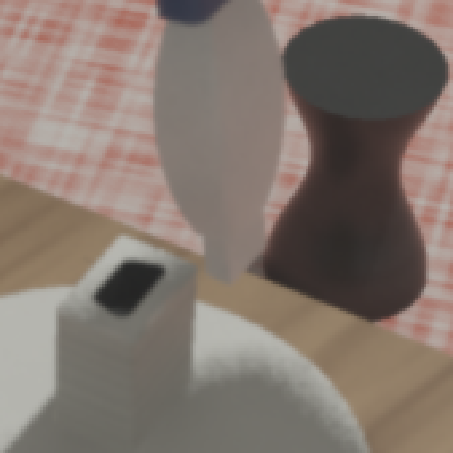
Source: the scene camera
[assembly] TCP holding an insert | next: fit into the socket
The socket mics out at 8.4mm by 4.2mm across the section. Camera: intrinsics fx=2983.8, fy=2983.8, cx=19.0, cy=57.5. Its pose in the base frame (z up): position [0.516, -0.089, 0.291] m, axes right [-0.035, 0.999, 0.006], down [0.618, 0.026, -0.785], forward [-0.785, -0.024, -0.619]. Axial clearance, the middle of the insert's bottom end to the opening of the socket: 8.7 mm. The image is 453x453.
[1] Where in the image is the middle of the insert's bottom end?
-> (234, 261)

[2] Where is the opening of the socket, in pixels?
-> (127, 285)

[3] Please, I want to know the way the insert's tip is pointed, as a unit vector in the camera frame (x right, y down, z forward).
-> [0.11, 0.85, 0.51]

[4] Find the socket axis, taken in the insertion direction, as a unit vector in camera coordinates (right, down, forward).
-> [-0.01, 0.79, 0.62]

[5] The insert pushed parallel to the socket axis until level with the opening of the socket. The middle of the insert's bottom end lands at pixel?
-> (230, 328)

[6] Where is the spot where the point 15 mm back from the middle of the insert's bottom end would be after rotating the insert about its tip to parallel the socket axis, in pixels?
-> (243, 139)

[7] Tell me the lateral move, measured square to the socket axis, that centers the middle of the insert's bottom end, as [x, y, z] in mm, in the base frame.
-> [-5.7, -9.9, 0.0]

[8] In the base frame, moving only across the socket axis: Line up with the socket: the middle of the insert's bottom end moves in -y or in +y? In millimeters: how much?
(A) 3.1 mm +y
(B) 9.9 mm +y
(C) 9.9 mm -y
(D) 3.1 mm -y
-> C

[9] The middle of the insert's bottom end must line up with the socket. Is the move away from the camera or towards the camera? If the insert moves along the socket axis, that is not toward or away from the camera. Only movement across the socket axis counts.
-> Away

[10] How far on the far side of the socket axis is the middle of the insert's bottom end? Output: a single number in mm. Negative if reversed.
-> -5.3

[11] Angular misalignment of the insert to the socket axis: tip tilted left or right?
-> Right

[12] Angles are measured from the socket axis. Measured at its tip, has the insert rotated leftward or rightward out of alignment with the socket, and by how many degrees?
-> Rightward, 7°

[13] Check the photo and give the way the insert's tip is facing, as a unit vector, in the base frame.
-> [0.12, 0.12, -0.98]

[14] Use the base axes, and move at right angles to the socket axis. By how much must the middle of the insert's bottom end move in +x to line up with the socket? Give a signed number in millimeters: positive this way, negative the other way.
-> -5.7

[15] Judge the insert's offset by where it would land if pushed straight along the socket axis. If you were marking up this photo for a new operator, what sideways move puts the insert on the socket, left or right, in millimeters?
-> Left, 10.1 mm

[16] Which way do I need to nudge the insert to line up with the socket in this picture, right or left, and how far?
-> Left, 10.1 mm

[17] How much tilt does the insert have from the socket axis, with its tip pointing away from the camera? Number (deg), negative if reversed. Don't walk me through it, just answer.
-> -7

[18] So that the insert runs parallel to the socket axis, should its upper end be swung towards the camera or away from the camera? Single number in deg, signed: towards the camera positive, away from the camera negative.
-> 7
